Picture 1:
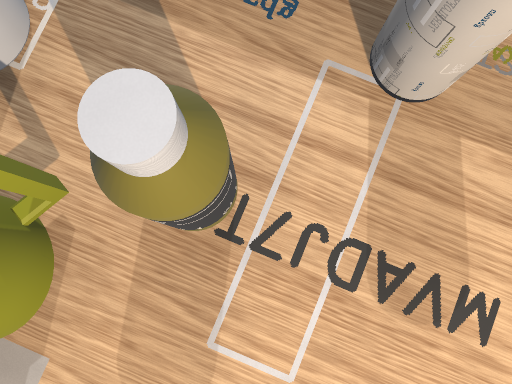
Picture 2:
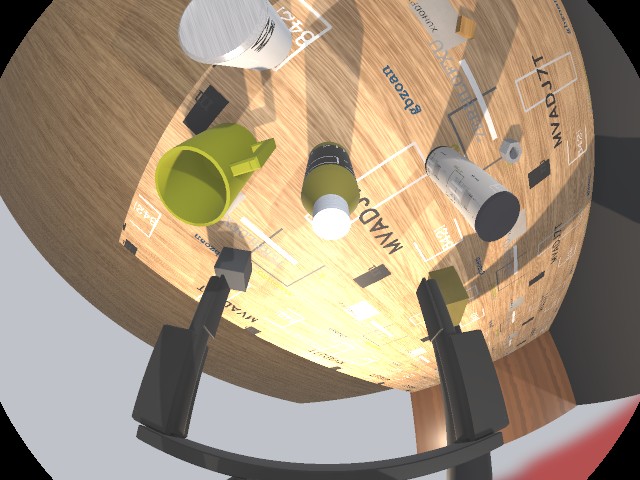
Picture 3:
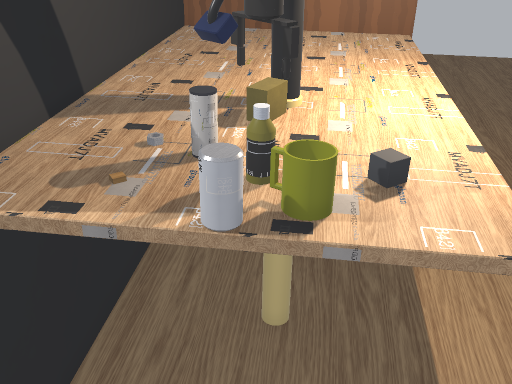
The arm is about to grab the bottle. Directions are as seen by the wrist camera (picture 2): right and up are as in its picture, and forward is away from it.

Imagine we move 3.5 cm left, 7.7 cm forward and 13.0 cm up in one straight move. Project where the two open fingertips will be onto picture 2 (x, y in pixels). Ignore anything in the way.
(233, 129) and (338, 123)

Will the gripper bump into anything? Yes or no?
Yes

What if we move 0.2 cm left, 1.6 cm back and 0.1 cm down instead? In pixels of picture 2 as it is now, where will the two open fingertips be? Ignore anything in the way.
(210, 289) and (429, 293)

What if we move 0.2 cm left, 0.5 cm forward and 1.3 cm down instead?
(229, 302) and (410, 306)

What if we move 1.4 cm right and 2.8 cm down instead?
(255, 332) and (436, 329)

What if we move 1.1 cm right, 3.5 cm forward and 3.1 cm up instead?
(262, 226) and (412, 228)

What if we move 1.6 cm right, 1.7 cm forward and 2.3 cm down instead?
(264, 314) and (427, 313)

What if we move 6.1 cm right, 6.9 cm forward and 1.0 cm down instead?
(334, 279) and (445, 277)

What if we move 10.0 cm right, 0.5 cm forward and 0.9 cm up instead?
(412, 264) and (527, 260)

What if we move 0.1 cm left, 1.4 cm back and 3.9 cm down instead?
(222, 358) and (420, 362)
